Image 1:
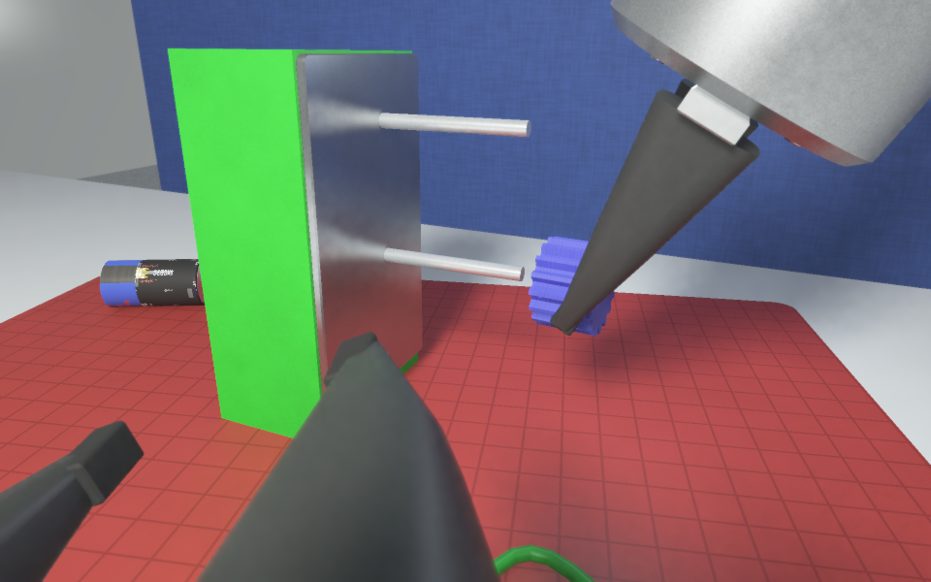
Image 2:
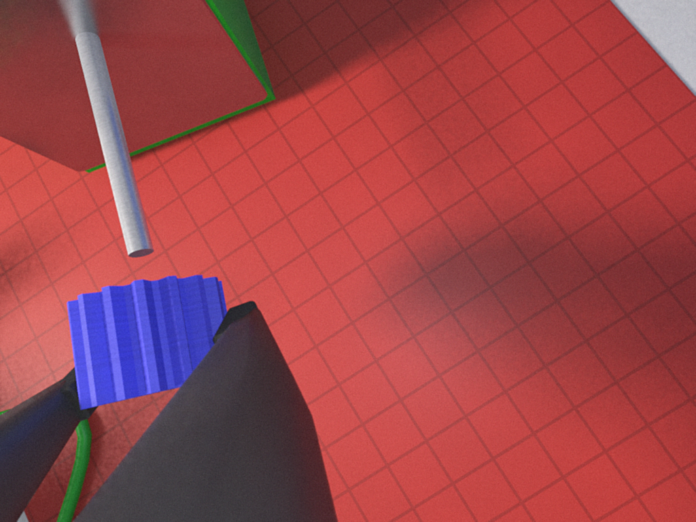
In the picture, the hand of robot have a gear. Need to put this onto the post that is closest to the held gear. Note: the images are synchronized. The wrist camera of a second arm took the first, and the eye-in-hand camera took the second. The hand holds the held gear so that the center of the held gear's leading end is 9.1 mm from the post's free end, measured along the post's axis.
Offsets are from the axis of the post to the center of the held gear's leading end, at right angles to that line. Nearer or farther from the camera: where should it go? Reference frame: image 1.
farther
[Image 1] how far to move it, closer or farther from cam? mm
farther, 0.7 mm
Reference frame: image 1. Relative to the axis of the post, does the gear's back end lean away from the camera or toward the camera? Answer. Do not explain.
toward
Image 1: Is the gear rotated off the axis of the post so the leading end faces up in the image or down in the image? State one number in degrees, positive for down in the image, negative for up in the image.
-2
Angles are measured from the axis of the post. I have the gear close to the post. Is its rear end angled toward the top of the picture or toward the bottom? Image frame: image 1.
Bottom
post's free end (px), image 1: (522, 274)
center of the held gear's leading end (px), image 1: (546, 280)
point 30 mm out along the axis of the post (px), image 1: (606, 286)
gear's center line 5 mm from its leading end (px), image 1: (559, 282)
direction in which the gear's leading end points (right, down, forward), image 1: [-0.88, -0.17, 0.44]
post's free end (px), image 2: (141, 253)
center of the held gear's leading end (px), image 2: (148, 293)
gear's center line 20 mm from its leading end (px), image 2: (162, 386)
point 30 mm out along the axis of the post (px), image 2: (174, 386)
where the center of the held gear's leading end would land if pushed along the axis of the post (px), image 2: (138, 255)
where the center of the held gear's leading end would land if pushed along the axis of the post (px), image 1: (521, 276)
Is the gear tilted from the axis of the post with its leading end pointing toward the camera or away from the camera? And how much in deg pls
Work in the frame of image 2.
toward, 2°
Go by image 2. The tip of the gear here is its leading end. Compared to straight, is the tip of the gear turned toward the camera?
Yes
